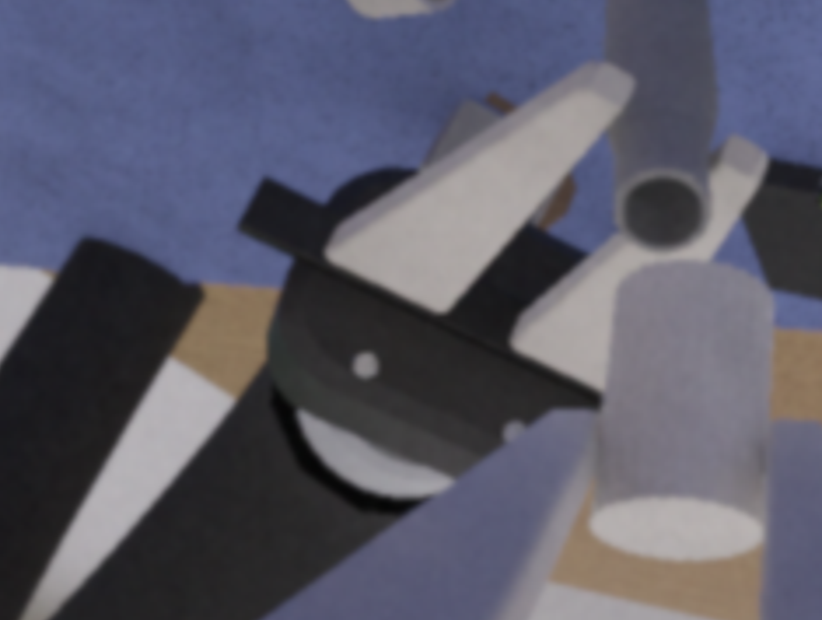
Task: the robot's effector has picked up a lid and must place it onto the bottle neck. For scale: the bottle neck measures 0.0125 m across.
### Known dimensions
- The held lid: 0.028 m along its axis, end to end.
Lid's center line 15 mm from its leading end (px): (685,417)
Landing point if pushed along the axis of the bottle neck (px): (690,228)
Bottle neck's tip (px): (662,212)
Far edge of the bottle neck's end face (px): (664,254)
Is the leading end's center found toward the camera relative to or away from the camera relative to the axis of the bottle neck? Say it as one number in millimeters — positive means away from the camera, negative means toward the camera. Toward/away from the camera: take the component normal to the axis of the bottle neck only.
2
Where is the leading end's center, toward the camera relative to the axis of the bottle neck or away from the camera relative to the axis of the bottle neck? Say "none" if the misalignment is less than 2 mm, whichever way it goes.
Away
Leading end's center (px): (694,300)
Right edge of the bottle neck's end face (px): (712,210)
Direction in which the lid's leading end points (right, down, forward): [0.04, -0.87, 0.49]
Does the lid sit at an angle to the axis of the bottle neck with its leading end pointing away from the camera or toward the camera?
Toward
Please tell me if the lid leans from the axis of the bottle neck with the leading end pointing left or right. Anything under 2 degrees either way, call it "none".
Right
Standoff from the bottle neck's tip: 16 mm
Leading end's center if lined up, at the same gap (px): (664,284)
